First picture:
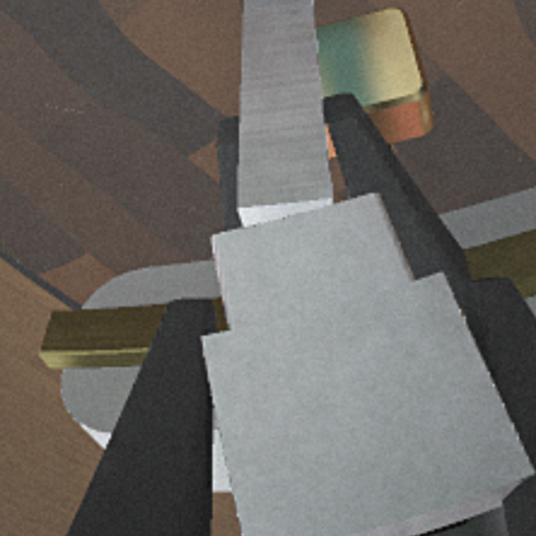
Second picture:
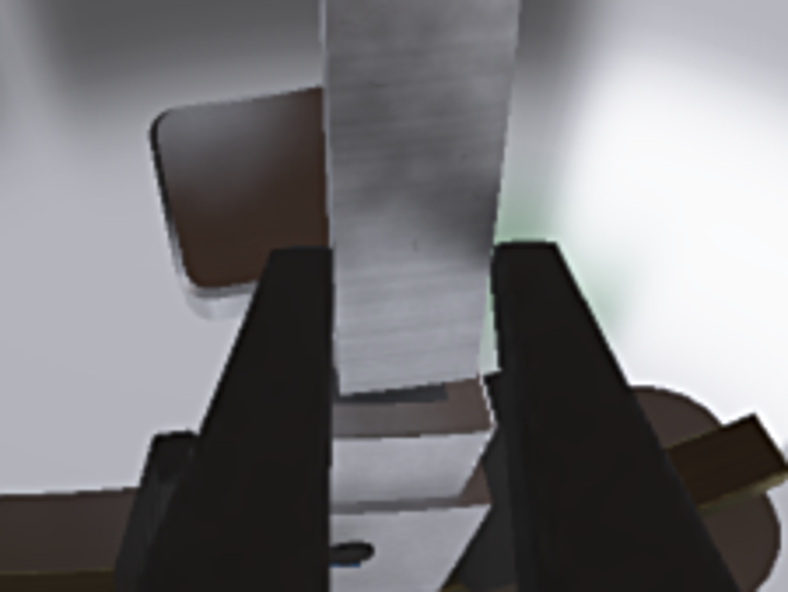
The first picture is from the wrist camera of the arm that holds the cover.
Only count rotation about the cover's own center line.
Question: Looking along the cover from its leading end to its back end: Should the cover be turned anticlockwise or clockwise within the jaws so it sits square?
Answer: Anticlockwise

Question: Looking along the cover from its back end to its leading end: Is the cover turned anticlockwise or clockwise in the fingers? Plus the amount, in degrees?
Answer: 7° anticlockwise

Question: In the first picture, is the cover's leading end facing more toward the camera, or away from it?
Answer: Away

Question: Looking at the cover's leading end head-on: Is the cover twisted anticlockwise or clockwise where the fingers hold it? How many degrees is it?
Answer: 7° clockwise

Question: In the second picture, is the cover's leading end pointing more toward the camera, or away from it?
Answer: Toward
